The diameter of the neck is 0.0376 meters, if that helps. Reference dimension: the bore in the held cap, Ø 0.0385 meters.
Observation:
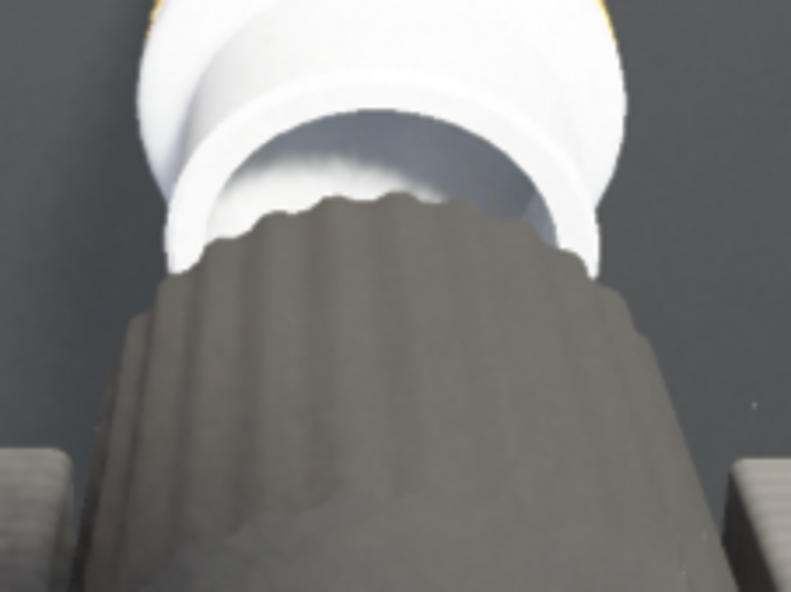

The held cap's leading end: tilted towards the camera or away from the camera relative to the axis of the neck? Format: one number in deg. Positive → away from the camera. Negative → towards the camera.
5
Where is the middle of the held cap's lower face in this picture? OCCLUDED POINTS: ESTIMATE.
(382, 440)
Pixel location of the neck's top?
(380, 259)
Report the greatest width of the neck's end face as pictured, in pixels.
416 px
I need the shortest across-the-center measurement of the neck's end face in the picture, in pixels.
335 px
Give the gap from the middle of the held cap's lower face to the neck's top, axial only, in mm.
19.8 mm
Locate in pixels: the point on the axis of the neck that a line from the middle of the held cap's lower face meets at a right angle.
(382, 440)
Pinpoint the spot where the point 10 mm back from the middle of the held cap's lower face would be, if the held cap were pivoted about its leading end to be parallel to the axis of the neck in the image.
(383, 556)
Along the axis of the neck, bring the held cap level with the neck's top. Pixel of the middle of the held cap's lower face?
(379, 259)
